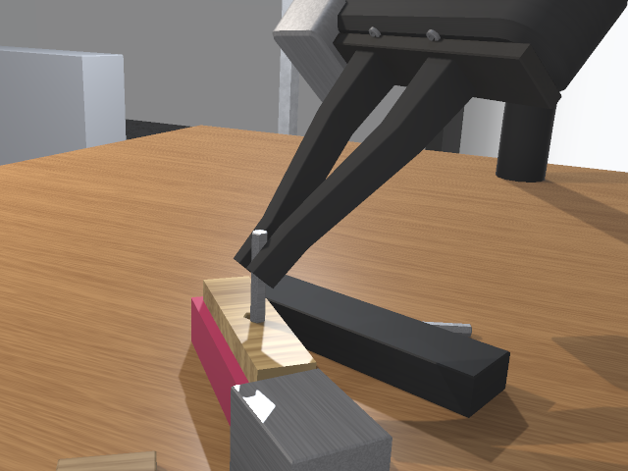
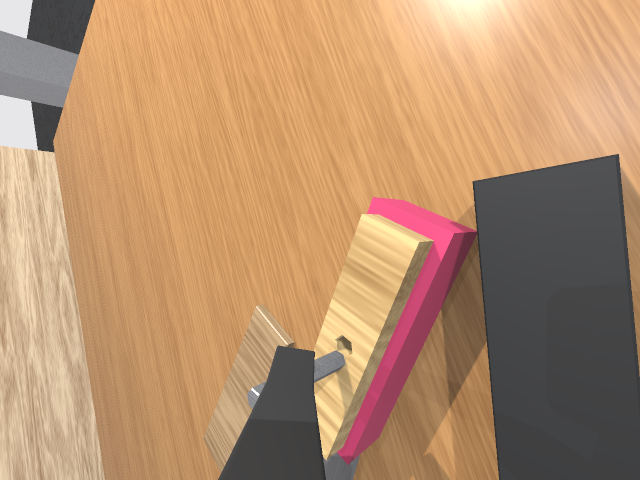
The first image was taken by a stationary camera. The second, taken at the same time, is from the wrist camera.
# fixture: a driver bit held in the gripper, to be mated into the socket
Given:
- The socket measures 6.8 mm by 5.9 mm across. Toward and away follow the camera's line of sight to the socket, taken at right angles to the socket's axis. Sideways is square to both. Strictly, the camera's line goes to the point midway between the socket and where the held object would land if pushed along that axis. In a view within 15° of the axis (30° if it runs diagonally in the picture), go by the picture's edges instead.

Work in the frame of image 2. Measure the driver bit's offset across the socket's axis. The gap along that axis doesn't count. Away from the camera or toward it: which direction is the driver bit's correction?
Toward the camera.
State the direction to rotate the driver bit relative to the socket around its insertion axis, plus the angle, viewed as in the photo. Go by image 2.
clockwise, 10.3°
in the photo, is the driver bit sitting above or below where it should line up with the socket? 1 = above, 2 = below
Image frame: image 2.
2
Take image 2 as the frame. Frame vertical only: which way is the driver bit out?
Toward the bottom
